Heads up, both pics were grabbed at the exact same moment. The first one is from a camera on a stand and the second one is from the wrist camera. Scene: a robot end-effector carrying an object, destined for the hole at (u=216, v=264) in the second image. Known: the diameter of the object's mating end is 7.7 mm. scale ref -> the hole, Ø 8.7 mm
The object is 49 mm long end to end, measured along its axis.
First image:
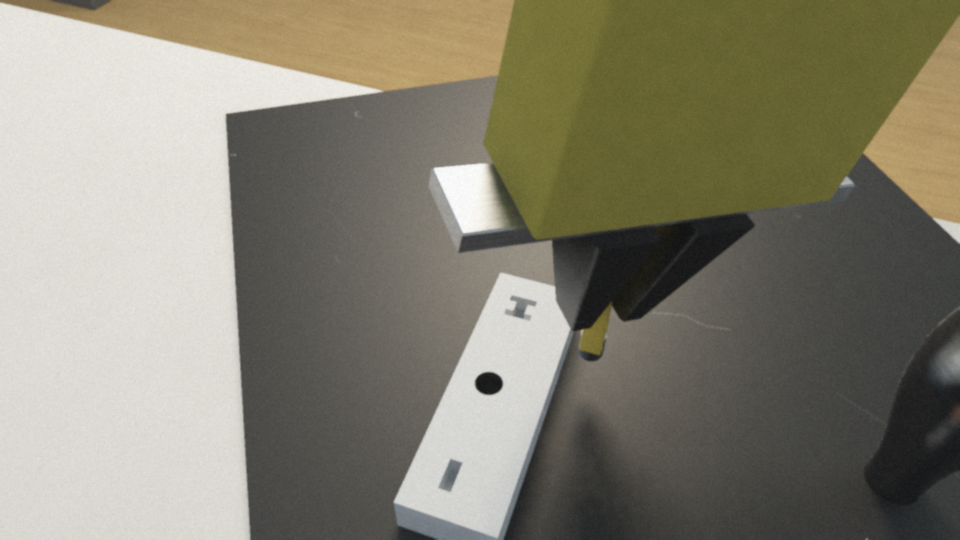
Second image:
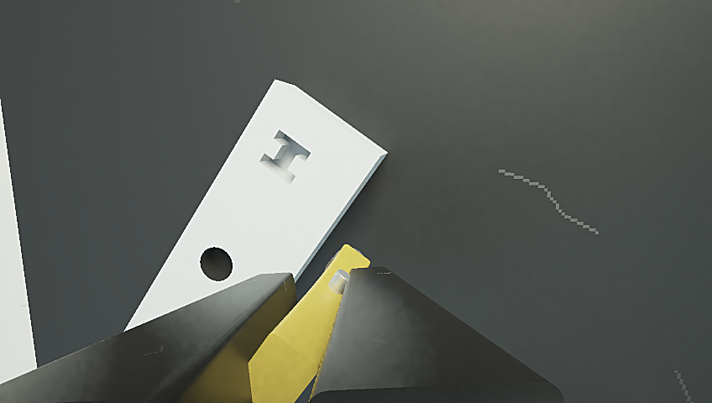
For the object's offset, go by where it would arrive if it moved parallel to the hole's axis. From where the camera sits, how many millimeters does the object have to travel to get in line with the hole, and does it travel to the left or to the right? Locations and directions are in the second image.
33.5 mm, to the left
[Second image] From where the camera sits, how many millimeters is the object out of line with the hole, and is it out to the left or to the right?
33.5 mm, to the right
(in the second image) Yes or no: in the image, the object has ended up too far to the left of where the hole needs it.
No
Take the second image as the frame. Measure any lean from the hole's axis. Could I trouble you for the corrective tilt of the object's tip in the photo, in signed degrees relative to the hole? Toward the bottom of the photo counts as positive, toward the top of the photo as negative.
-2°
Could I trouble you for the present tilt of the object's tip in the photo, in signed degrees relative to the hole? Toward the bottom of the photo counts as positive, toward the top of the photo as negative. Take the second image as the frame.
+2°
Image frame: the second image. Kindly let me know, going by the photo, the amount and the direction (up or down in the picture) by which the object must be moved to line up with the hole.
Down, 2.5 mm
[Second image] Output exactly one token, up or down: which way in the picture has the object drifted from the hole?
up
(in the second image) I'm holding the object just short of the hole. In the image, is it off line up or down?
up
